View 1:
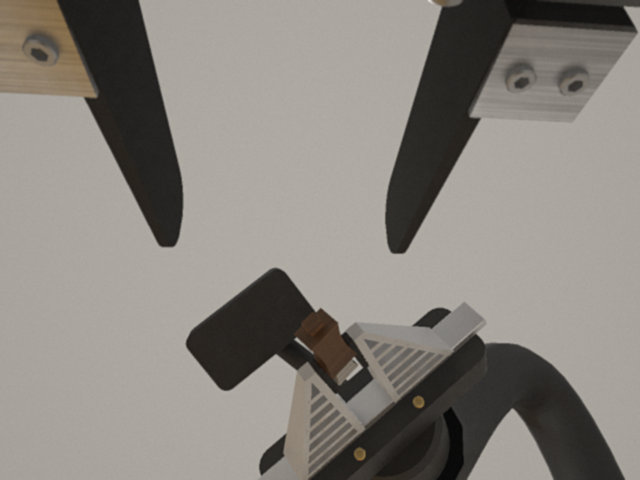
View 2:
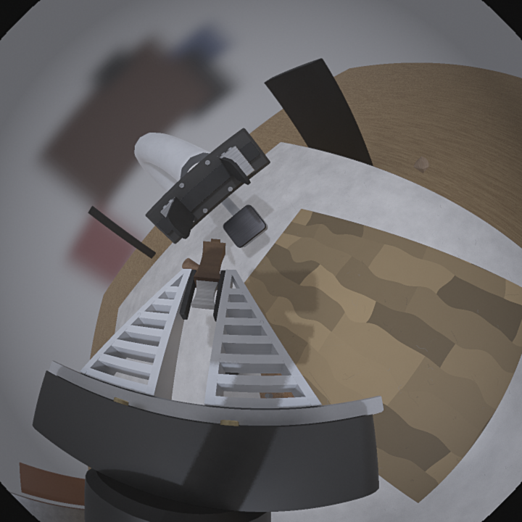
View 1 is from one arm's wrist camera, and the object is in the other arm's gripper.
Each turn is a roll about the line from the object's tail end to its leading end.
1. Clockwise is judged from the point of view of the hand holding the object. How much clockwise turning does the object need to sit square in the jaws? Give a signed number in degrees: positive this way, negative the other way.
-7
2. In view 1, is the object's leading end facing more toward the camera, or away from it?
Toward
